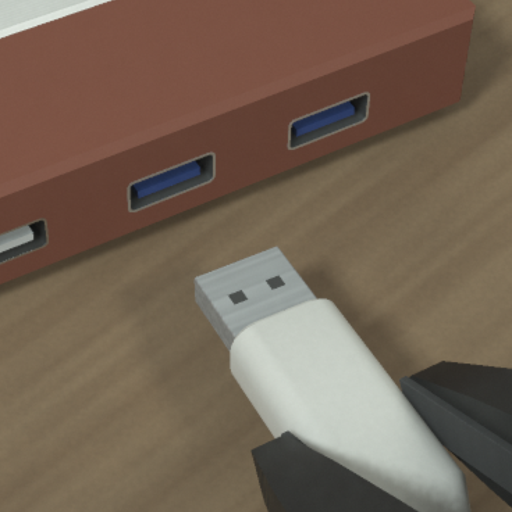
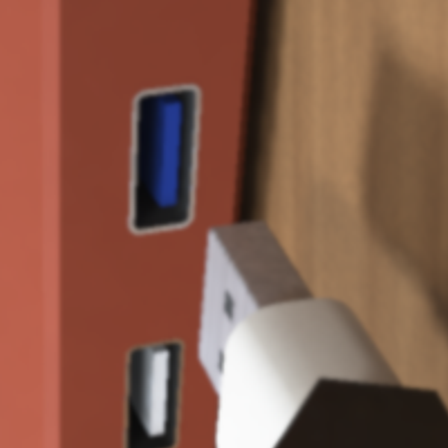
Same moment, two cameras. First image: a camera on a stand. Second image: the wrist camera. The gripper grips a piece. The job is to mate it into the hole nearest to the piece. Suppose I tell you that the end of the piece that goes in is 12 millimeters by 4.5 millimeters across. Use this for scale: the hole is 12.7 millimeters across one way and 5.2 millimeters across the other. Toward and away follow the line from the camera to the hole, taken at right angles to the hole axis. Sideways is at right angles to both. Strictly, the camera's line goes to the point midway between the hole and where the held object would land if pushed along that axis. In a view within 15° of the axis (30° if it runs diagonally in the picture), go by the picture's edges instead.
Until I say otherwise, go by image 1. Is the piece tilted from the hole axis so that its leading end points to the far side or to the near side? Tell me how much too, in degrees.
4° to the far side

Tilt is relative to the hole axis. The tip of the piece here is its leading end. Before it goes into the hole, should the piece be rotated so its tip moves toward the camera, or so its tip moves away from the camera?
It should be rotated so its tip moves toward the camera.

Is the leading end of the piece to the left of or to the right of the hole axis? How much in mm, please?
0 mm

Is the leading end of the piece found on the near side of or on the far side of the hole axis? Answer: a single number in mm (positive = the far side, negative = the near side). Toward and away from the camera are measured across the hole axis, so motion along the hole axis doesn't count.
-2

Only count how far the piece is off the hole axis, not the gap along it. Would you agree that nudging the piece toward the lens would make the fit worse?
Yes
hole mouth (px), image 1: [171, 182]
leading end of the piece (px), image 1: [236, 272]
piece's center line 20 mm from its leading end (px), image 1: [313, 381]
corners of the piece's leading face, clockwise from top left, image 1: [193, 276], [277, 244], [277, 268], [194, 300]
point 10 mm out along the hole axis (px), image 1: [206, 230]
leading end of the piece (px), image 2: [230, 289]
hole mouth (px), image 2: [164, 161]
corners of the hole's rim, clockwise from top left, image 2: [137, 95], [196, 87], [188, 222], [133, 231]
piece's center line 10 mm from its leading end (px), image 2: [274, 365]
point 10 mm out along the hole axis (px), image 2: [206, 216]
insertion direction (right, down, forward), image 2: [-0.31, -0.61, 0.73]
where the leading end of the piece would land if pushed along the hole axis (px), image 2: [145, 173]
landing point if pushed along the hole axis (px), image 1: [165, 175]
